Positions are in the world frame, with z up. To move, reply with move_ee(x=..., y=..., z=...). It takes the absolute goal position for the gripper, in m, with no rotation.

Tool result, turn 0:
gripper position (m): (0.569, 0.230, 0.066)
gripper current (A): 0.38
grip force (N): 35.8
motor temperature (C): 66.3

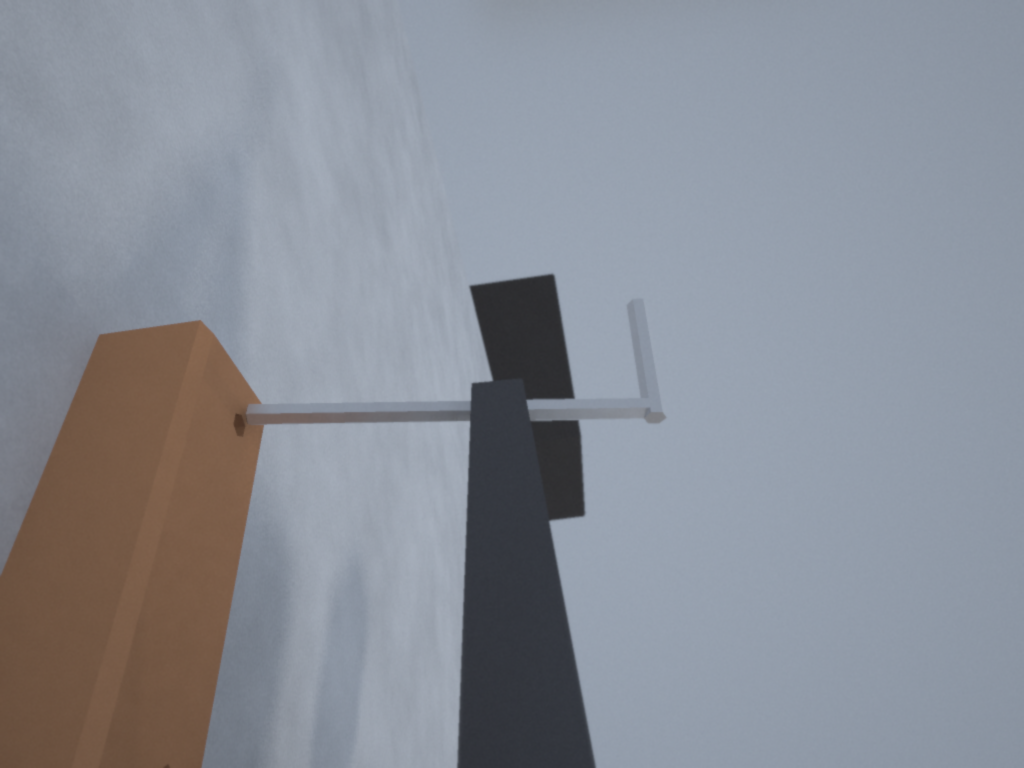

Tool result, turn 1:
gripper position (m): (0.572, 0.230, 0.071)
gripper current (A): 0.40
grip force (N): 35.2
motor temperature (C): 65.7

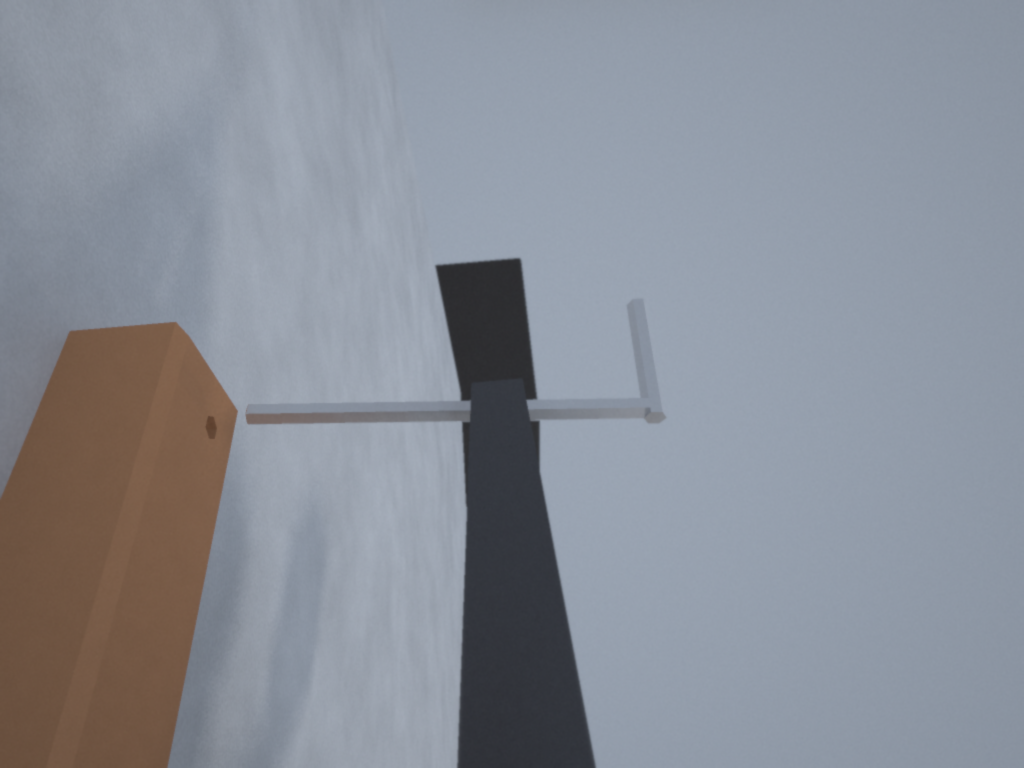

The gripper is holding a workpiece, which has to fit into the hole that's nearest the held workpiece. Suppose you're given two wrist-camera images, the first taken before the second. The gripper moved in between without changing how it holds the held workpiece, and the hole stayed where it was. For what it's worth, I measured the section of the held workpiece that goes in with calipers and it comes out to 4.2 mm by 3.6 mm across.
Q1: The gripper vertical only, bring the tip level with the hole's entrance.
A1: move_ee(x=0.572, y=0.230, z=0.065)
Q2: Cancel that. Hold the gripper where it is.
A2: move_ee(x=0.572, y=0.230, z=0.071)
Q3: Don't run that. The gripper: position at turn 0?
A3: (0.569, 0.230, 0.066)
